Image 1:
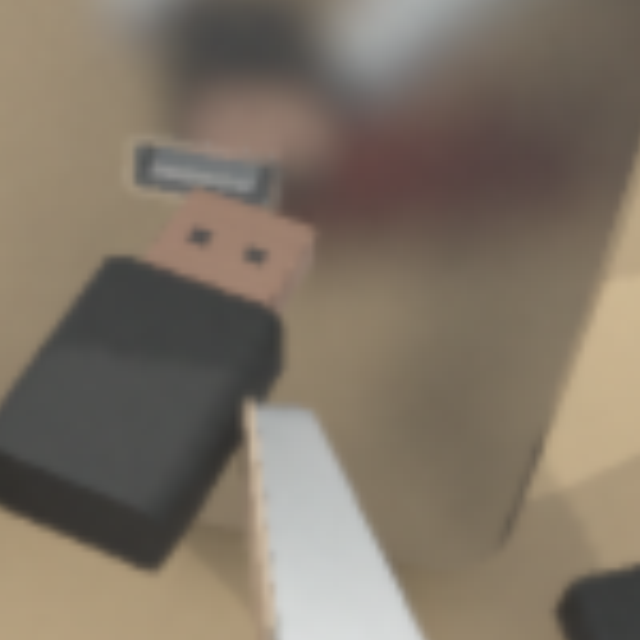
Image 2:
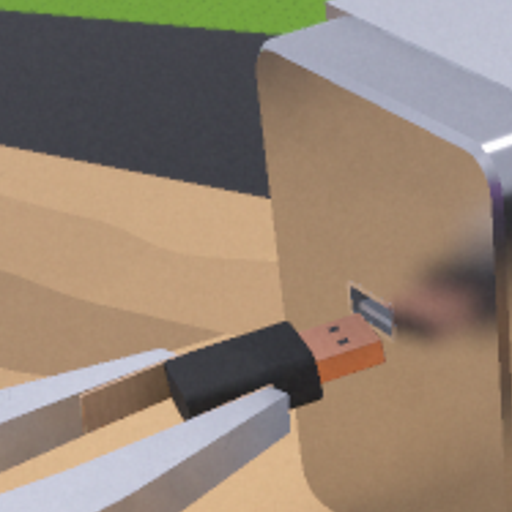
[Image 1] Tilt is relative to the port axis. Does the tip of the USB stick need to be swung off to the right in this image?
No.

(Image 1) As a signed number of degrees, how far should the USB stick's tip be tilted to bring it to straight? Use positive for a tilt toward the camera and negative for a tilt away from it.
-8°

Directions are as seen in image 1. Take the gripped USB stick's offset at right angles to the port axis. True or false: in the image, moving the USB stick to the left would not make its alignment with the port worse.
True

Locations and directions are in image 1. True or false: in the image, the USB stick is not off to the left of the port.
True

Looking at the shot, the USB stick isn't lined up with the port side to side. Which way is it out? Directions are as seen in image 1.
Right

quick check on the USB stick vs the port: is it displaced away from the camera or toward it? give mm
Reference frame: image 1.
away from the camera, 0.9 mm

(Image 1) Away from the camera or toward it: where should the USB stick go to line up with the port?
Toward it

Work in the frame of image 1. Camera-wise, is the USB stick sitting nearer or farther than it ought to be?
farther
